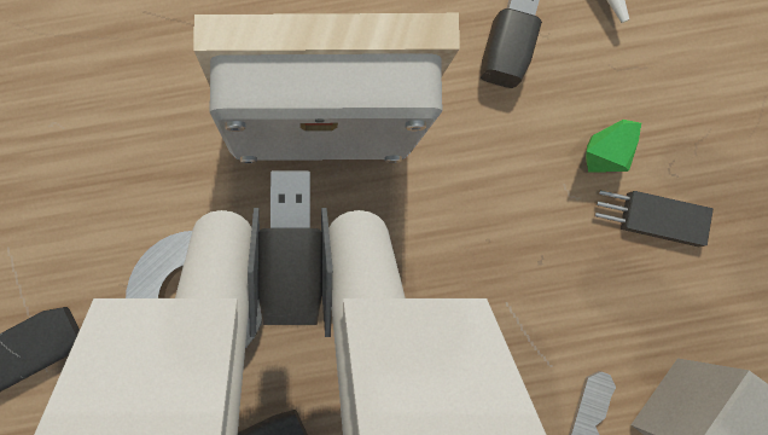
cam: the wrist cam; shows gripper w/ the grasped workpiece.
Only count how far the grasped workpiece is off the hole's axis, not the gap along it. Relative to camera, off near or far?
Near

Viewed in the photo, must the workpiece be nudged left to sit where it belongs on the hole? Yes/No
No
